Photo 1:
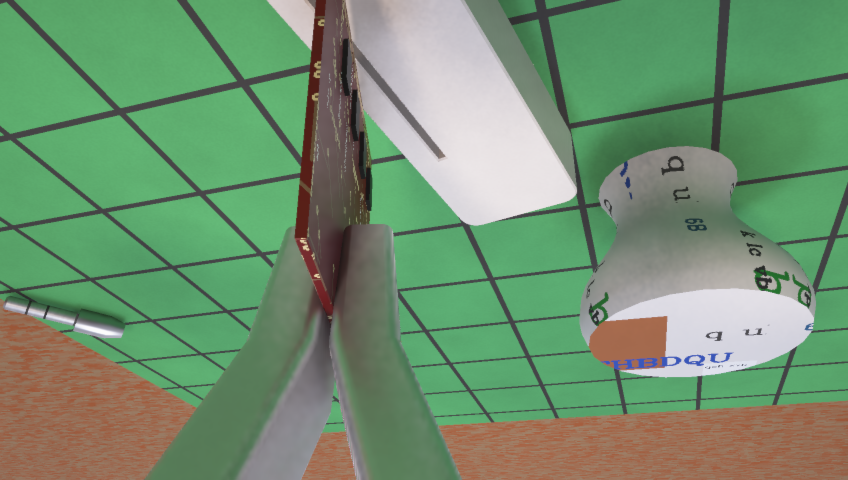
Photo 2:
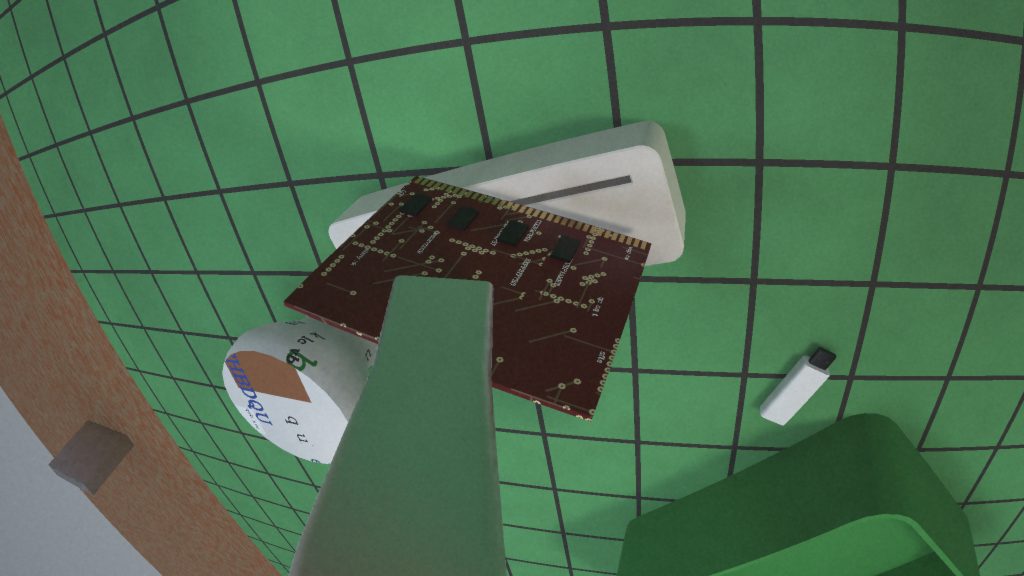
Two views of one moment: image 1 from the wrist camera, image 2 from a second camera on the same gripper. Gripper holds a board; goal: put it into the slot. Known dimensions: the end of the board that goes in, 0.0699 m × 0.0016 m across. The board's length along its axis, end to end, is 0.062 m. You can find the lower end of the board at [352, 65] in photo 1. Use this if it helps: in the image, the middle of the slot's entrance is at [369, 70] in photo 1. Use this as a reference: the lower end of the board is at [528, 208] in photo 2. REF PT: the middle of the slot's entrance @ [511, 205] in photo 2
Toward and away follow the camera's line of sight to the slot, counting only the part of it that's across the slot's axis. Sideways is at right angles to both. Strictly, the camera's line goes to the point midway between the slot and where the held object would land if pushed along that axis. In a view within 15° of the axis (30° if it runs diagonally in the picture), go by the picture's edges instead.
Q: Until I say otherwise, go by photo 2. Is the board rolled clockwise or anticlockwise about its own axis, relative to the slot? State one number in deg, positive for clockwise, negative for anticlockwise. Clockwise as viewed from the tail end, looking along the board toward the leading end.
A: 28
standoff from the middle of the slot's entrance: 4.6 mm
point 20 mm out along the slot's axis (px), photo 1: [361, 137]
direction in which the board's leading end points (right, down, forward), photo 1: [-0.01, -0.88, 0.47]
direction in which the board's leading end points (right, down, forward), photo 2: [0.36, -0.58, 0.73]
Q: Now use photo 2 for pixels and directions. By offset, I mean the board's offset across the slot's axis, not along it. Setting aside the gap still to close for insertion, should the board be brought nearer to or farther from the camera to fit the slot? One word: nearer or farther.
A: farther
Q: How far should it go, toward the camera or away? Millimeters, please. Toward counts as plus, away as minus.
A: -4.6 mm
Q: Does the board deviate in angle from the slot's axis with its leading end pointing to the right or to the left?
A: right
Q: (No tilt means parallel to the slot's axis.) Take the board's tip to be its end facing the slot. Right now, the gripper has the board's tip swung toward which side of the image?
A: Right
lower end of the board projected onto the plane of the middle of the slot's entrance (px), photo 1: [354, 50]
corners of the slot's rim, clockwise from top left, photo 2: [412, 225], [626, 176], [628, 183], [415, 231]
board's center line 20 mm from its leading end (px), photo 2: [501, 247]
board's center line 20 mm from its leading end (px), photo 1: [348, 139]
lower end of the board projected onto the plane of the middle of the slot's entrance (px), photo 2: [532, 201]
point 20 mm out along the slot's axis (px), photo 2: [489, 239]
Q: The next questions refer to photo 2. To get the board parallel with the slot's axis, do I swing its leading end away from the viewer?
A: yes
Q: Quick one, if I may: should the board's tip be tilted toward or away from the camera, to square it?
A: Away
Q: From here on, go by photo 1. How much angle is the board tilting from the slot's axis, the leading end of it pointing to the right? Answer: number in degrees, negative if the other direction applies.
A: -4
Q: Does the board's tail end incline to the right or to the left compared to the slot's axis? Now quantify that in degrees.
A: 4 deg right
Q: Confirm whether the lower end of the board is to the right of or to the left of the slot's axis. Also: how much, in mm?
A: 3.9 mm left
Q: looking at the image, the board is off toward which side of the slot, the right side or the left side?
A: the left side
